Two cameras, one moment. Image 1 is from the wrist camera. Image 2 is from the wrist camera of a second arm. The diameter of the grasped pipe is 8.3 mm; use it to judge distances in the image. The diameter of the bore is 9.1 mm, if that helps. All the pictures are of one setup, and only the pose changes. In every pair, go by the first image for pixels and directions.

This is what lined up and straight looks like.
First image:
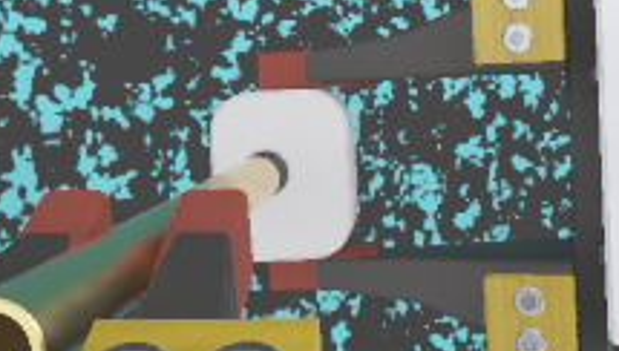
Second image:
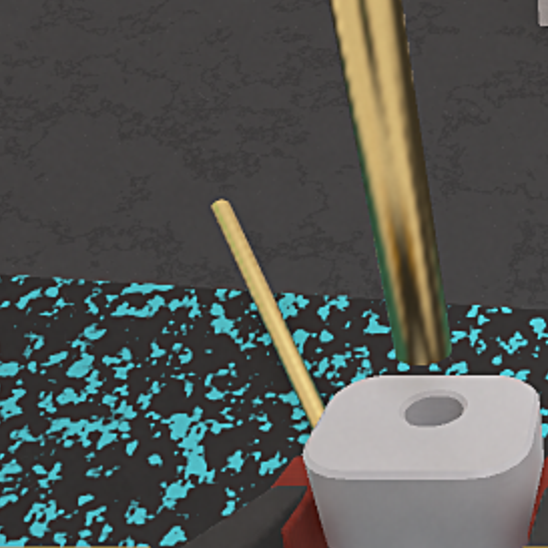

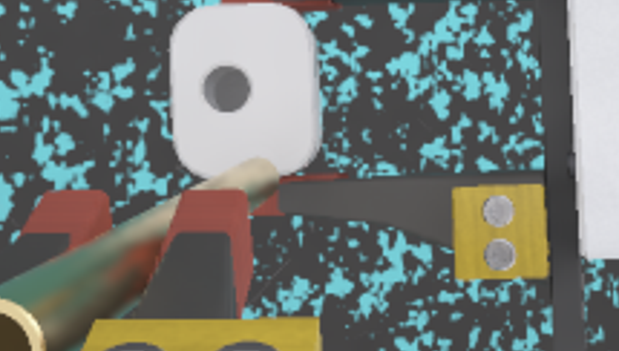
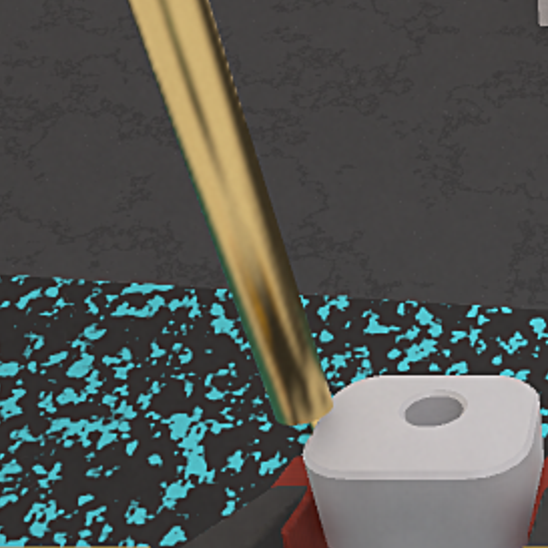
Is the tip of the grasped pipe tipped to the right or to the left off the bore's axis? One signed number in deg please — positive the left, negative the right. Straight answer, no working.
-2
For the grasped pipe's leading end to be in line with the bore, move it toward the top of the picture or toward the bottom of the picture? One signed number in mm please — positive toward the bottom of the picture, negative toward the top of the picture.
-17
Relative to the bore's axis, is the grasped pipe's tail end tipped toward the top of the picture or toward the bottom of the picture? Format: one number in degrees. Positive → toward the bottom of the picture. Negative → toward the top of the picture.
4
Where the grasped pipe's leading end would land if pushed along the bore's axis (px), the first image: (259, 178)
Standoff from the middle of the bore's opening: 3 mm

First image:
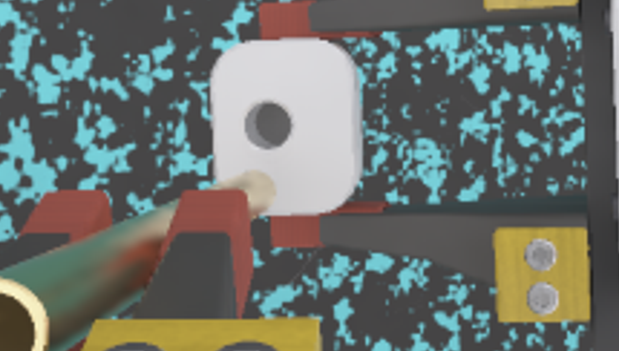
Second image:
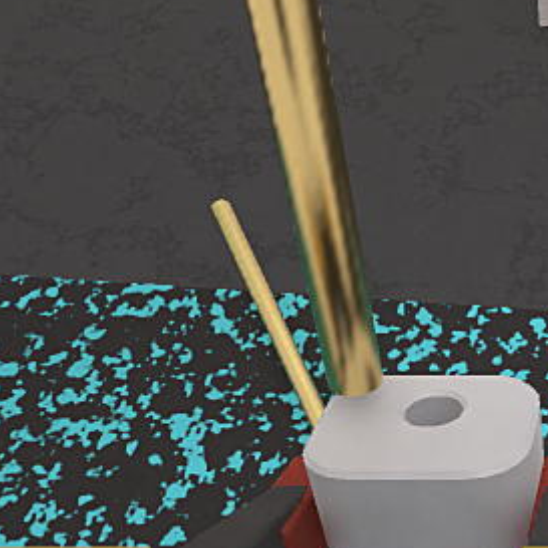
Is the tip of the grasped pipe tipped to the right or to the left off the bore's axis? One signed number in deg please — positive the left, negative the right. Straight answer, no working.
0
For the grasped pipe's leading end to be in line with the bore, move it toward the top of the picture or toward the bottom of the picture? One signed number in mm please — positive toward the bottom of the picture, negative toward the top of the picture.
-12
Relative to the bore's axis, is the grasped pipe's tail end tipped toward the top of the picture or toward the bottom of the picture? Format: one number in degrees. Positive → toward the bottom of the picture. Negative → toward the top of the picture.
-2
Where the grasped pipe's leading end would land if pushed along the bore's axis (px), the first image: (256, 190)
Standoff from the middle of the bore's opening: 3 mm

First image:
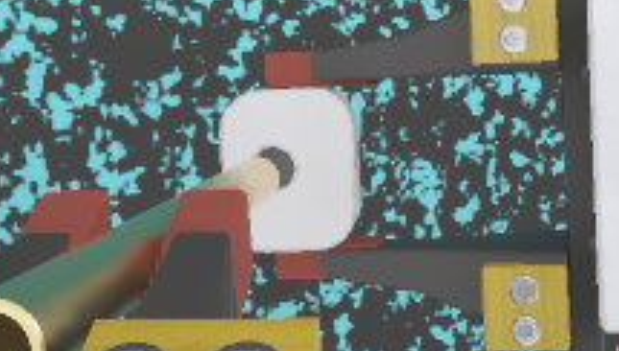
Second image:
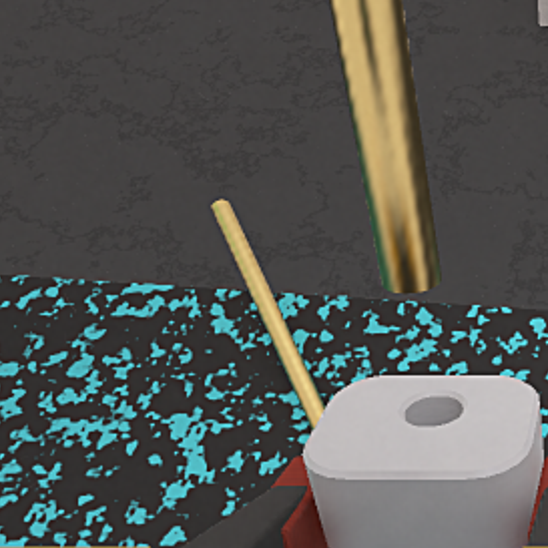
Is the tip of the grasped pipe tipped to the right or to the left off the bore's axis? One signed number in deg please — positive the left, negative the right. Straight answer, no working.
0
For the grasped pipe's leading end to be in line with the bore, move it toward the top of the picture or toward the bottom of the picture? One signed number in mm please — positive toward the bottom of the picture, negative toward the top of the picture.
0
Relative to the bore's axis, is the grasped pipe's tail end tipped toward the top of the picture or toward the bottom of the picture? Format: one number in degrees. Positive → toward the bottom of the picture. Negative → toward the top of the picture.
0
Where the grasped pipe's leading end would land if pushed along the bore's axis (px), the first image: (272, 169)
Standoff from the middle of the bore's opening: 22 mm

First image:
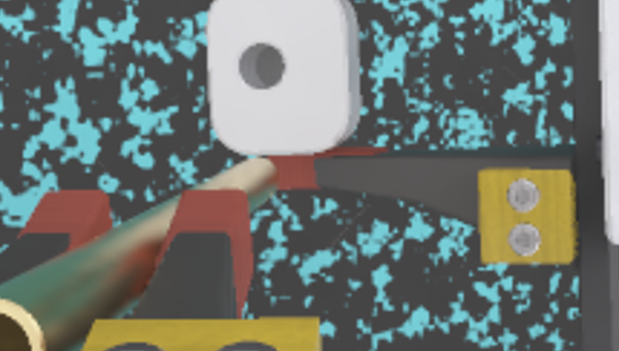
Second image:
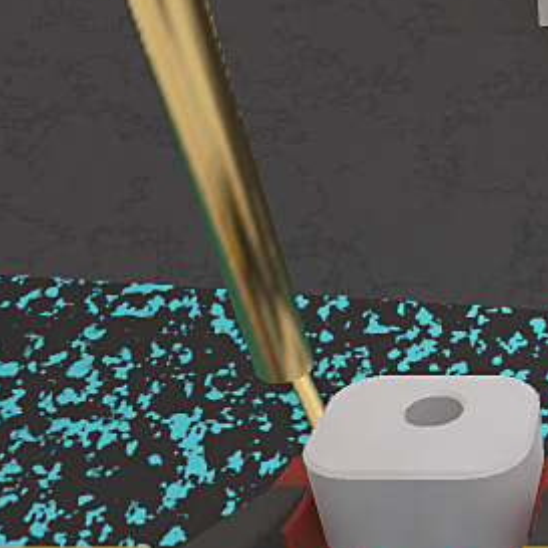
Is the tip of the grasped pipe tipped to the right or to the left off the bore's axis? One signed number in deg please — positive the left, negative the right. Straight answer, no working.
5
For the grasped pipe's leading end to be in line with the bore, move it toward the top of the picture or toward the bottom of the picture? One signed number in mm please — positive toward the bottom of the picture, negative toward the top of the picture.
-21
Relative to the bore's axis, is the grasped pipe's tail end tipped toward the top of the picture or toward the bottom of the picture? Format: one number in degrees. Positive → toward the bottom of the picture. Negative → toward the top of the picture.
0
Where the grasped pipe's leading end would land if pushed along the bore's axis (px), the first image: (266, 175)
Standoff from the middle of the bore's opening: 7 mm

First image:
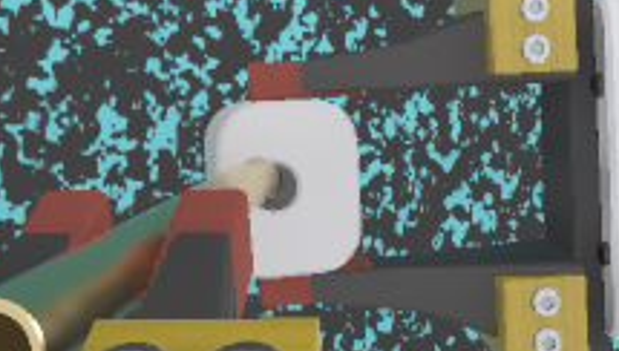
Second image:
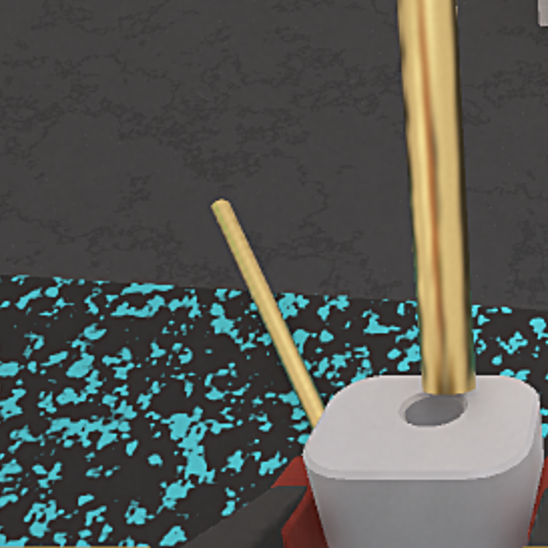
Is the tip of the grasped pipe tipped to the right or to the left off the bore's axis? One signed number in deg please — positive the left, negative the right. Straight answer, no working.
-18
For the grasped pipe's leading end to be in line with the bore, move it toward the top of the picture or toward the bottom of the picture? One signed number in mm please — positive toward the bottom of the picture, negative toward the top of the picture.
2
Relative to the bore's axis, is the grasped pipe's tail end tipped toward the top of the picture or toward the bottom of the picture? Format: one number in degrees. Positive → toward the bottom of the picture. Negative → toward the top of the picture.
1
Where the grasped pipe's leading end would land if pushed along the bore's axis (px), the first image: (256, 178)
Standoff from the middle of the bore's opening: 1 mm
